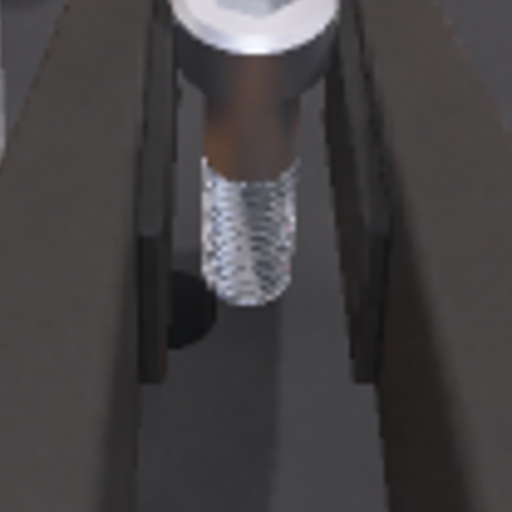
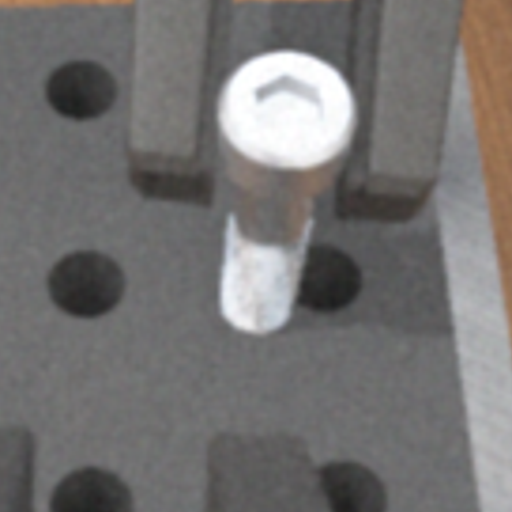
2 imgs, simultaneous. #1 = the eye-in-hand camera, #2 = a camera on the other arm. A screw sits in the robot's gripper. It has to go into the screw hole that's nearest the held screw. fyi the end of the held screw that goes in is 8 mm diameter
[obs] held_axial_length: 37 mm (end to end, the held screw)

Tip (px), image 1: (247, 272)
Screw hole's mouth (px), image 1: (169, 309)
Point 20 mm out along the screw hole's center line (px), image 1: (164, 174)
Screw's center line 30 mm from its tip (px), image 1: (253, 49)
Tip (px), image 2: (256, 301)
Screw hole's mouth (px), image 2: (322, 278)
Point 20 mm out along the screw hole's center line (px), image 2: (344, 176)
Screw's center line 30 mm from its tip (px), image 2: (281, 146)
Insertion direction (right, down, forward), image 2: [-0.01, 0.50, 0.87]
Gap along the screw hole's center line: 0.2 mm
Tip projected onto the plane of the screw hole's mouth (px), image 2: (256, 302)
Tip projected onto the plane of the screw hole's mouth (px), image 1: (247, 274)
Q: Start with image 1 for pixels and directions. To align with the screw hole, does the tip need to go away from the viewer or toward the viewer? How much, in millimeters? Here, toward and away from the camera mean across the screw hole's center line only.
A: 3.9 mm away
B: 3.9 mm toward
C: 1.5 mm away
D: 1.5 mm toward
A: B
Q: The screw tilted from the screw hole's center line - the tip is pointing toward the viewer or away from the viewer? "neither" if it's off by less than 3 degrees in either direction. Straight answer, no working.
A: neither
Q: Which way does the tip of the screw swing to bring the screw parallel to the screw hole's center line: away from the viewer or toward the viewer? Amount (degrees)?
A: Away, 1 degree
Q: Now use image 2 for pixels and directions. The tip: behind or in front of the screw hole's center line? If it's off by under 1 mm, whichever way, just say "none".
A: In front
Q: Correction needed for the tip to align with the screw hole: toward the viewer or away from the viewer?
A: Away
